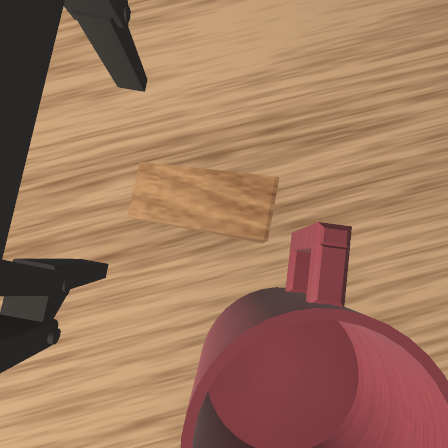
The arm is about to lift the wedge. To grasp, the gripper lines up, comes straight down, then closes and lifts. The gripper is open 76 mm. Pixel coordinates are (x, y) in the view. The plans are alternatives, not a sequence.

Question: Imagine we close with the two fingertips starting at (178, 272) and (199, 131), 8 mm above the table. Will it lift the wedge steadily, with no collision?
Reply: Yes

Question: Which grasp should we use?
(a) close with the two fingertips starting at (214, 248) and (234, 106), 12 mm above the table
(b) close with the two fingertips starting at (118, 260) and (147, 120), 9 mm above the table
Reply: (a)

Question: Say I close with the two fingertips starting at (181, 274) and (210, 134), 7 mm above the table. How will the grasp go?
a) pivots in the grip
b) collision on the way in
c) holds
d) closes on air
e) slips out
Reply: c

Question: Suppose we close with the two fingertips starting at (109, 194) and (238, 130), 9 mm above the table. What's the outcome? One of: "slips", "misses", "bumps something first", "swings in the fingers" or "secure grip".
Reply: slips

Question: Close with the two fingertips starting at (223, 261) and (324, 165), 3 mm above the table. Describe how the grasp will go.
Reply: It slips out as the fingers close.

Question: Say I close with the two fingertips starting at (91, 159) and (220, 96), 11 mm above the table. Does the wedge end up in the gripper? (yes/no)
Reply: no
